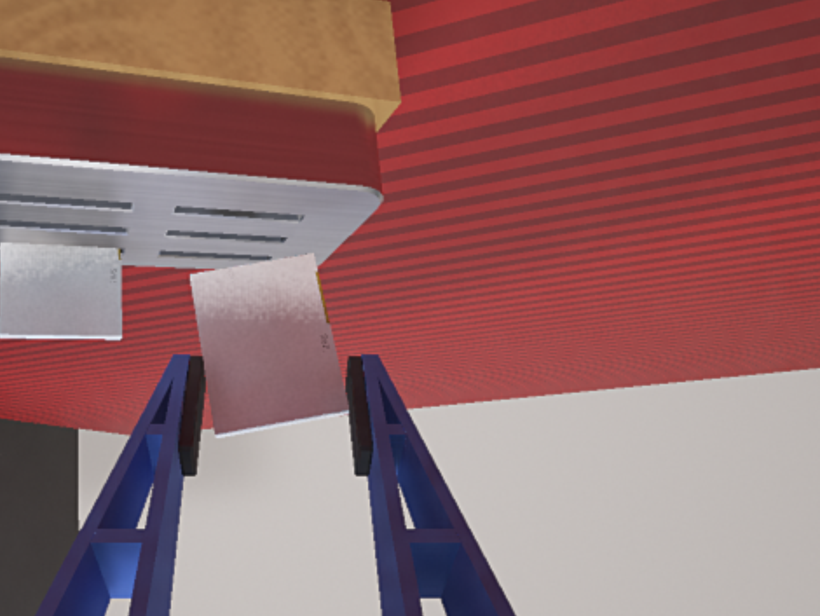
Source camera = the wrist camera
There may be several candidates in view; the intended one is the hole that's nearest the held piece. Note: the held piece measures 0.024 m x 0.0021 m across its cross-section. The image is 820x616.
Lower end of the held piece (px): (252, 265)
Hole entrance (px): (239, 215)
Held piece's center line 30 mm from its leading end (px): (280, 414)
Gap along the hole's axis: 10 mm
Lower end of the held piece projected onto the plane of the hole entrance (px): (249, 215)

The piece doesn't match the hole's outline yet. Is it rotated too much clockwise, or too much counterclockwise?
It's rotated too much counterclockwise.

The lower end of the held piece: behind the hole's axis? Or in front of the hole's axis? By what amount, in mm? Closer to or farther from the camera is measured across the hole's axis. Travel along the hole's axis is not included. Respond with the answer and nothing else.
Behind, 1 mm

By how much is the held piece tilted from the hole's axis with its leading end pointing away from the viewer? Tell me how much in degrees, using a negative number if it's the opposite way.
8

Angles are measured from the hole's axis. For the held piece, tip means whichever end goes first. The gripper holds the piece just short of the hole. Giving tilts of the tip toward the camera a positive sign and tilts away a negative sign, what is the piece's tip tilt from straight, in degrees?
-8°

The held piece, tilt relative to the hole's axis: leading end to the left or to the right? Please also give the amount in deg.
Left, 7°
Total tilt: 11°
